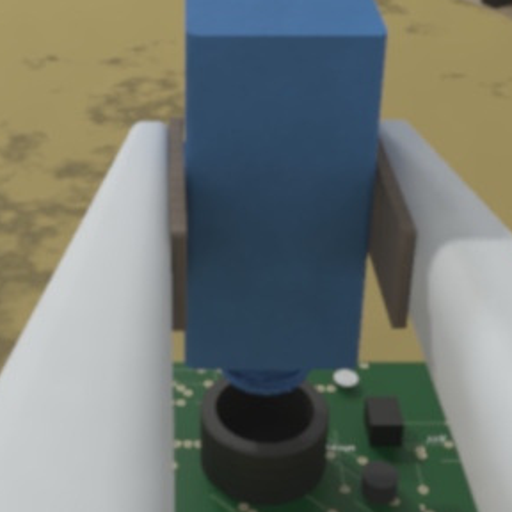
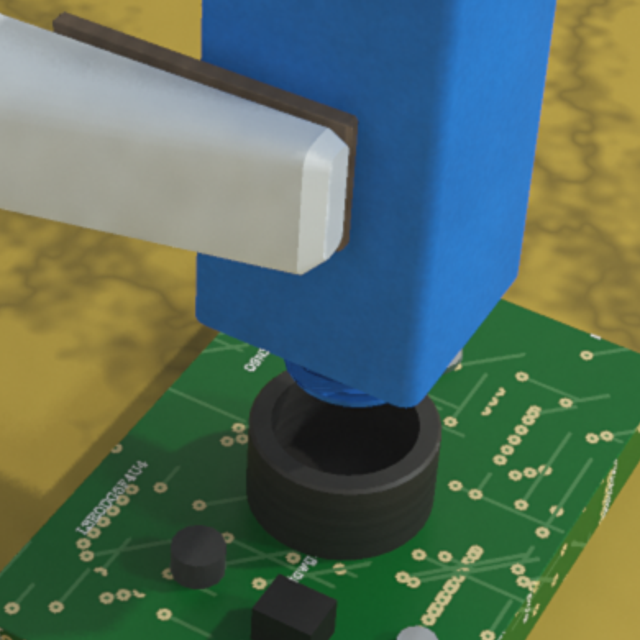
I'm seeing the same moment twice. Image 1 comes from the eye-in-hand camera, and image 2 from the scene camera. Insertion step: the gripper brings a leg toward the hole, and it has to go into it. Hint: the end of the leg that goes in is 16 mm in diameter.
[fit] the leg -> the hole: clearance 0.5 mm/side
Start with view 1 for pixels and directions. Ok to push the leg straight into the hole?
Yes. It's lined up and straight, so guide it straight in.
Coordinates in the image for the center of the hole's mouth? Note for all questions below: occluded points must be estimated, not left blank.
(264, 407)
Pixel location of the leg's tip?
(264, 364)
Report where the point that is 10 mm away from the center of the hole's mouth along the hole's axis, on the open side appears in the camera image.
(266, 361)
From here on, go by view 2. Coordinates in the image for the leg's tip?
(353, 361)
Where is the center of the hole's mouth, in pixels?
(345, 421)
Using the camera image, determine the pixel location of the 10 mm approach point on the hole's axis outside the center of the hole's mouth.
(350, 357)
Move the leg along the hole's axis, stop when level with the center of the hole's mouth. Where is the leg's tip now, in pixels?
(348, 420)
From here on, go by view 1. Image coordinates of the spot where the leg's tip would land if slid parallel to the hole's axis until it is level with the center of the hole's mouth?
(262, 407)
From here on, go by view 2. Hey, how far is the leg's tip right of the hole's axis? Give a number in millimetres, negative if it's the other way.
0
